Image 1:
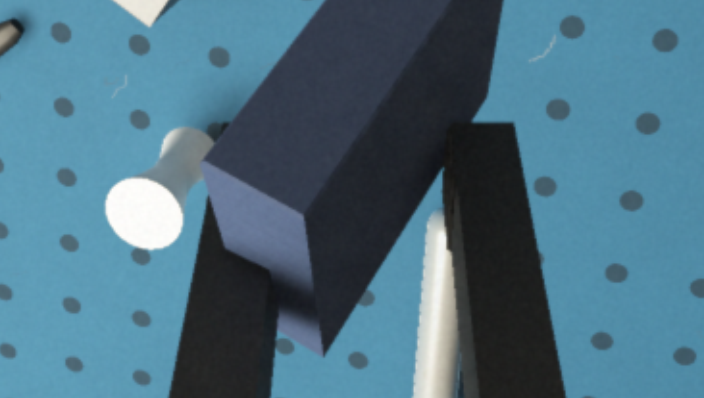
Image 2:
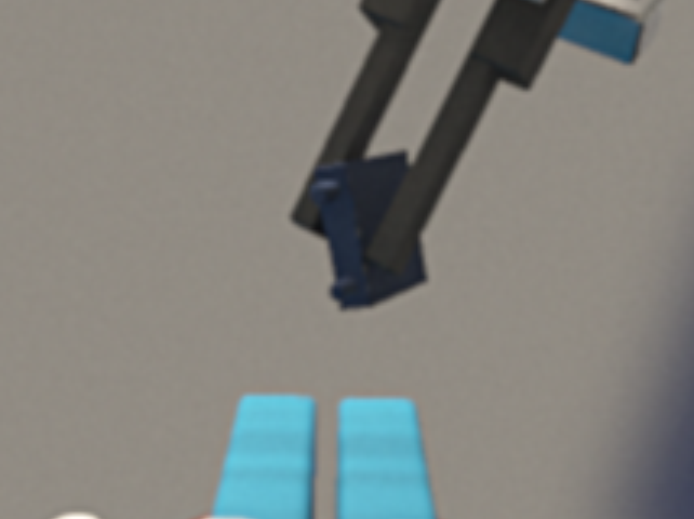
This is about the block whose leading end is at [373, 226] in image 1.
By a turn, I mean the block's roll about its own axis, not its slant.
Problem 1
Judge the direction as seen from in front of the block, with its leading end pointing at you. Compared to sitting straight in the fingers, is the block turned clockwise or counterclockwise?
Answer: Counterclockwise

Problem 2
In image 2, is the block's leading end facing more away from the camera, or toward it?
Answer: Toward

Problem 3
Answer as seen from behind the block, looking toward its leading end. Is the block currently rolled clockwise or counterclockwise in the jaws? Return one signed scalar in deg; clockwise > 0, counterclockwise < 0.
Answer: 31
